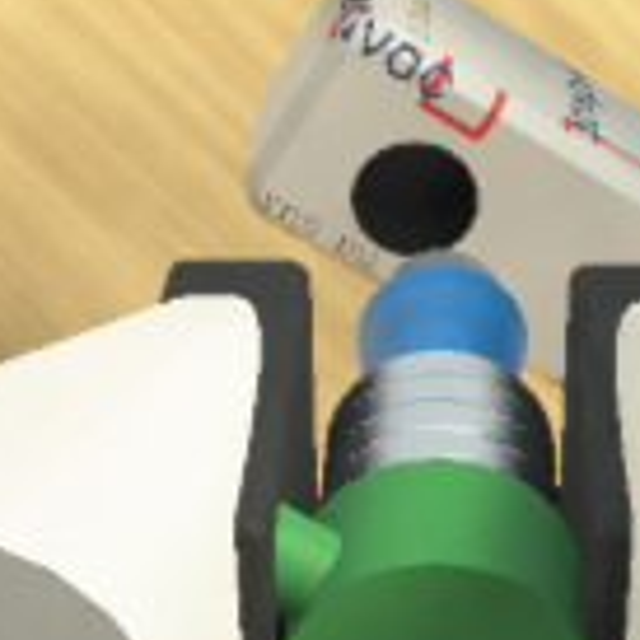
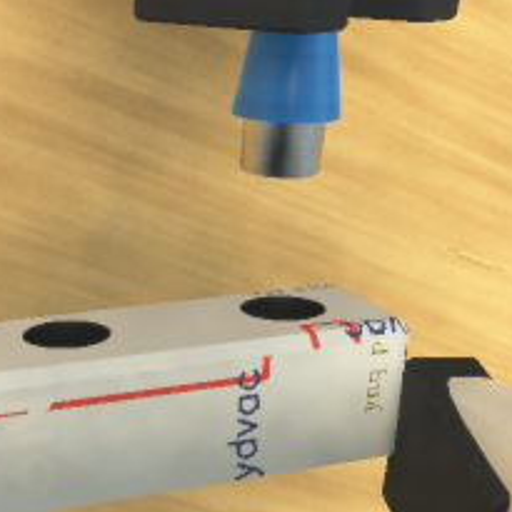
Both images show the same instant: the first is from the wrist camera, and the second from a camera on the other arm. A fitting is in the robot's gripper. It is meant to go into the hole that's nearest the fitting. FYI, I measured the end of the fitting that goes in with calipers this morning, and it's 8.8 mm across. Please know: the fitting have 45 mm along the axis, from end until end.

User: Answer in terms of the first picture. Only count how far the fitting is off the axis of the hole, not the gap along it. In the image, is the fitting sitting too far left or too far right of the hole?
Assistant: Right
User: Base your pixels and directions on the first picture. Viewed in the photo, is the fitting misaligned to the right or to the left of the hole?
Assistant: Right
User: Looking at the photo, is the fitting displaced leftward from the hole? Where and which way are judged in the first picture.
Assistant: No
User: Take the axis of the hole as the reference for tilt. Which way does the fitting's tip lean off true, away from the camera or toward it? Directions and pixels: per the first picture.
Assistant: Away
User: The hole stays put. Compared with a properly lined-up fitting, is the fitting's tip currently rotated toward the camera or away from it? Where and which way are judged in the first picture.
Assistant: The tip is rotated 3° away from the camera.
